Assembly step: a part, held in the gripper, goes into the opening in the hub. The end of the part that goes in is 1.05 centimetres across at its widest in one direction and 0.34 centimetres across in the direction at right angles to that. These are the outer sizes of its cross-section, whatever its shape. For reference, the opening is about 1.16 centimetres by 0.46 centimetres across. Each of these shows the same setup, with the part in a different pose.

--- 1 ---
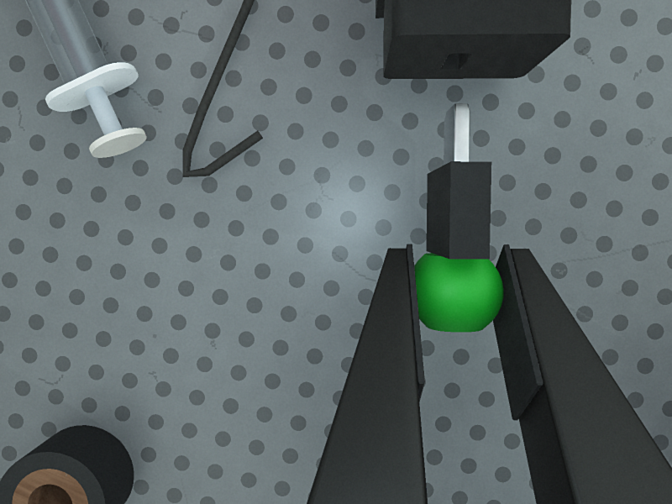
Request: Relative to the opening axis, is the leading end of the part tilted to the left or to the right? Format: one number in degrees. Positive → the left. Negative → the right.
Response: 0
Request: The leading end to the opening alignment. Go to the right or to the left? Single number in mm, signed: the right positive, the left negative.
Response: -0.5
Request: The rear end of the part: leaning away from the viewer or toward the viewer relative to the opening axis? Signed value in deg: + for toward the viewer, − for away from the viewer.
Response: 0
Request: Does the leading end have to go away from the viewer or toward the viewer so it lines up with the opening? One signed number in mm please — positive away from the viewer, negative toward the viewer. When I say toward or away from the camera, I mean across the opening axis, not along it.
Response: +1.7
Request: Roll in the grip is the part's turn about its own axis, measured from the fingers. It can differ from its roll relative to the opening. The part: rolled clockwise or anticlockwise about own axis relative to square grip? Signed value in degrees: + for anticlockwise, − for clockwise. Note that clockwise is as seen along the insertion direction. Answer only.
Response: -2
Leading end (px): [456, 108]
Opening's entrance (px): [455, 62]

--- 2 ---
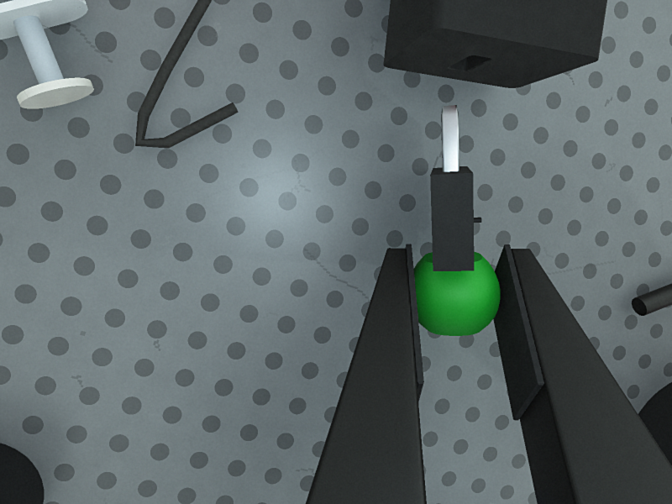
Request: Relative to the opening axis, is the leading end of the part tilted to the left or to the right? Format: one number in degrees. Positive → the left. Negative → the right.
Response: +8
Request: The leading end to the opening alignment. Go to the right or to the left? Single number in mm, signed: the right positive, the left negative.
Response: +2.9
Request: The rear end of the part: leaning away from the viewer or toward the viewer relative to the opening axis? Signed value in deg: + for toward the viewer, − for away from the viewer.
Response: -8
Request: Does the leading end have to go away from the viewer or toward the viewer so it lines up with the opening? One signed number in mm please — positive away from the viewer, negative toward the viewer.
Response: +1.1
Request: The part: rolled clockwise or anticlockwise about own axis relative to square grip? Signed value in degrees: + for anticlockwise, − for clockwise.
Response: +10
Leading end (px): [449, 106]
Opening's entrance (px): [468, 63]

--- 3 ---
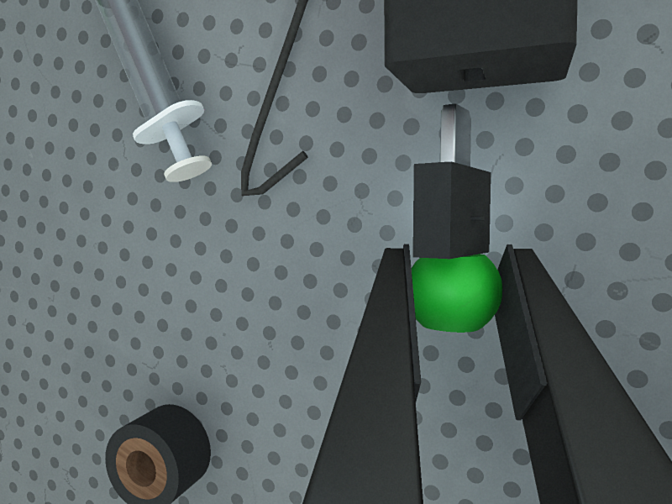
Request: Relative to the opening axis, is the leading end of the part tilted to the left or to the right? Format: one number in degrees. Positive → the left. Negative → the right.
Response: -1
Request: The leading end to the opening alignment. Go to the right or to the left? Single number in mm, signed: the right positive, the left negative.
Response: +3.3
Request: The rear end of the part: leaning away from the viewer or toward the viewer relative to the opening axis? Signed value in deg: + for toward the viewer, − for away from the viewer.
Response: +2
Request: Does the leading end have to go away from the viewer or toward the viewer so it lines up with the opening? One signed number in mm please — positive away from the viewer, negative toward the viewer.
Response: -2.3
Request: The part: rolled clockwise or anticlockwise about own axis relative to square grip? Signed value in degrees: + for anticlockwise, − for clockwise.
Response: +32
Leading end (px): [456, 108]
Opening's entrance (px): [472, 75]

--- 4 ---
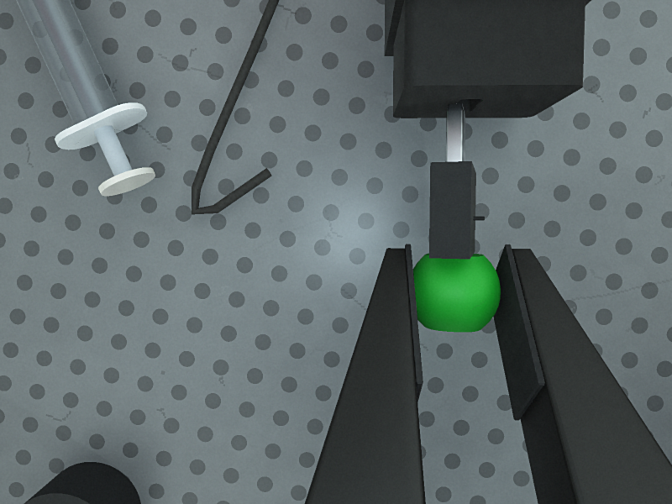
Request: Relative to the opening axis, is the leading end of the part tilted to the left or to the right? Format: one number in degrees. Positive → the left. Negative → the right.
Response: 0
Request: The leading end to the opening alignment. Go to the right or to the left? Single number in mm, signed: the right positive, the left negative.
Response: +2.0
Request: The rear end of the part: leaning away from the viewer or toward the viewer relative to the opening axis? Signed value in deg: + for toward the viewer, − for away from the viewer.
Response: 0
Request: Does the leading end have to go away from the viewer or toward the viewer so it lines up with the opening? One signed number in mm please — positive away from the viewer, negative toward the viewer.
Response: +1.6
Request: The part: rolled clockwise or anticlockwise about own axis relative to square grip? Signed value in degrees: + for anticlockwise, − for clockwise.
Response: +15
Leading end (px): [456, 108]
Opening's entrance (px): [465, 105]

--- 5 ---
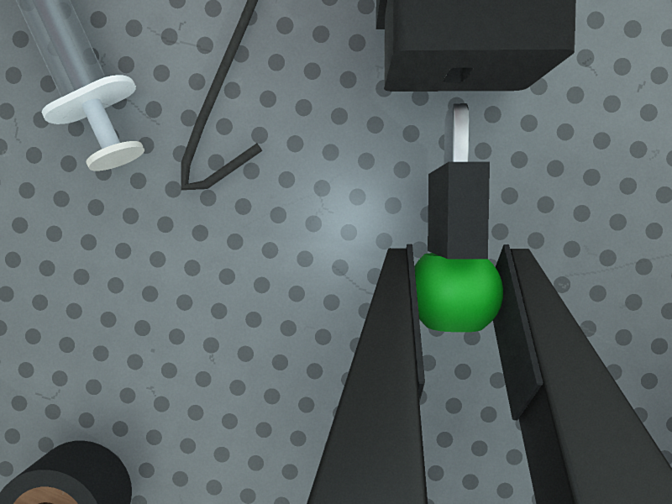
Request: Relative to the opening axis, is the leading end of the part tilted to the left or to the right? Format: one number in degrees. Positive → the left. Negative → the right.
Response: 0
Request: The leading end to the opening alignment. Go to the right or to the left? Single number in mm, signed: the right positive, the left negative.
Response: 0.0
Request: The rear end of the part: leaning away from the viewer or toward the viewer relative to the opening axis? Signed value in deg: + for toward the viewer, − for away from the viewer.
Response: 0
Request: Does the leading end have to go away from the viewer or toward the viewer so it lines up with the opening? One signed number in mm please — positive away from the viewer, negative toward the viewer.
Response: 0.0
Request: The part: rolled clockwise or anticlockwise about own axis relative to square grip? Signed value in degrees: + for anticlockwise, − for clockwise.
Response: 0
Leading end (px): [456, 108]
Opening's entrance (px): [457, 75]

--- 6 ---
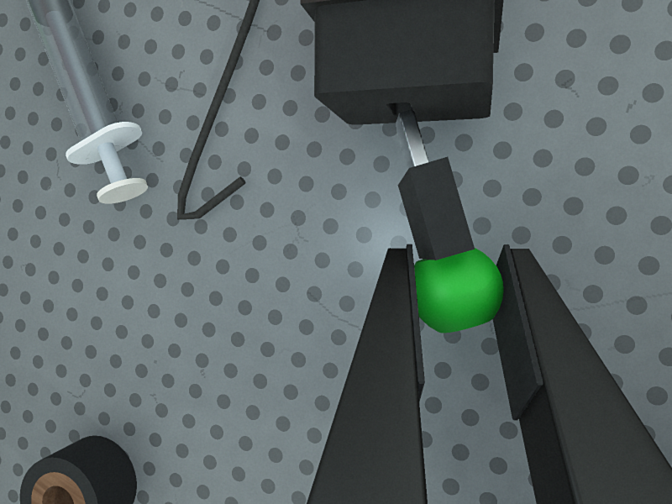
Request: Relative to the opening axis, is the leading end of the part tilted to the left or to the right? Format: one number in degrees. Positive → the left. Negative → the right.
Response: +17
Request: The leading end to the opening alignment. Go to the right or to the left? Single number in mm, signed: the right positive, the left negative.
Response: -0.5
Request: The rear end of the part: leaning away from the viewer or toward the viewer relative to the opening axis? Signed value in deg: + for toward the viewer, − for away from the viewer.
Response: +1
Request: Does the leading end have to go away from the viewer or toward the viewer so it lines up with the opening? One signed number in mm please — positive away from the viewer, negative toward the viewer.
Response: -2.4
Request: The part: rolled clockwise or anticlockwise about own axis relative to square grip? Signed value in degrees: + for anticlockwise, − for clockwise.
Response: 0
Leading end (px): [403, 116]
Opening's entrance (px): [401, 109]

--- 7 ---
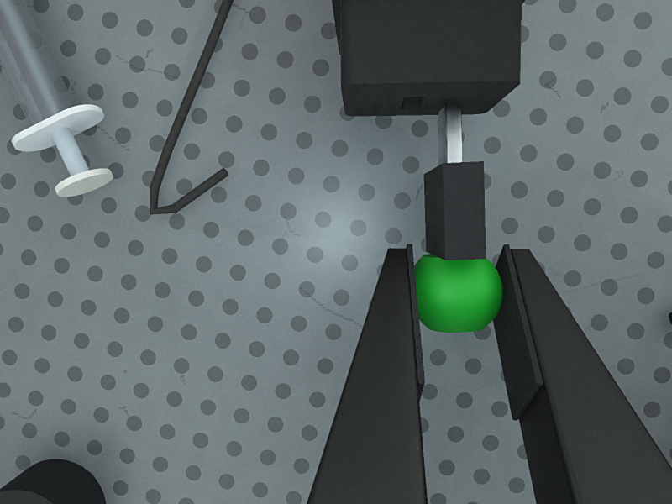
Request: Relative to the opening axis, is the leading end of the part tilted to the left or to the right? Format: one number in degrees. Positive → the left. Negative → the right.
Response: +2
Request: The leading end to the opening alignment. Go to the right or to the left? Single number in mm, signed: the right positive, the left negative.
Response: -7.8
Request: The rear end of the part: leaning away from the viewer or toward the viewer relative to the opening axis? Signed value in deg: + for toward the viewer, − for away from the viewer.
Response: -1
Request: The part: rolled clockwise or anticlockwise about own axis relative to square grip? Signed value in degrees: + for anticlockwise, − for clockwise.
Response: 0
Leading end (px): [448, 108]
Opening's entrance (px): [412, 103]

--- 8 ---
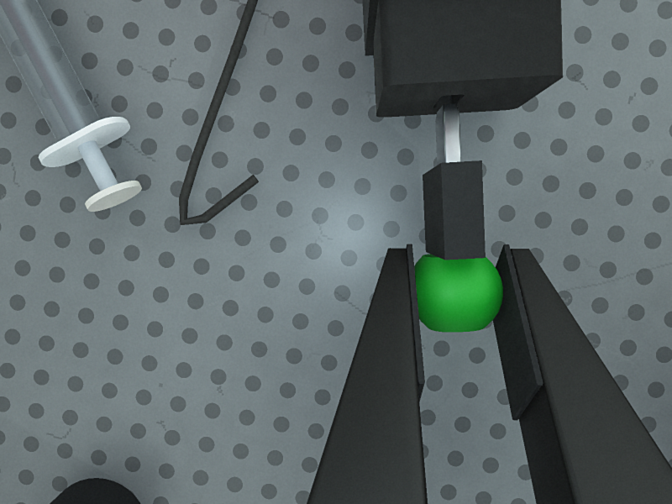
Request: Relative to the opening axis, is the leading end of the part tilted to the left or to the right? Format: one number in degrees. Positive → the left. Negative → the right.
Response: 0
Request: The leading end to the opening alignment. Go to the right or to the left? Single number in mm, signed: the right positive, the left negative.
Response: +0.4
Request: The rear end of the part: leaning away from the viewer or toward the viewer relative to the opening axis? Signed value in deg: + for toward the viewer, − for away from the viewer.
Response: 0
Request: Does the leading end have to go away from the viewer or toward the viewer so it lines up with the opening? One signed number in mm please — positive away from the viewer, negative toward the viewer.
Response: +0.4
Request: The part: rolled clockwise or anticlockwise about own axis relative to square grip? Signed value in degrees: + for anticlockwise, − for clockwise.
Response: 0
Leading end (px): [446, 108]
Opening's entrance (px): [448, 101]
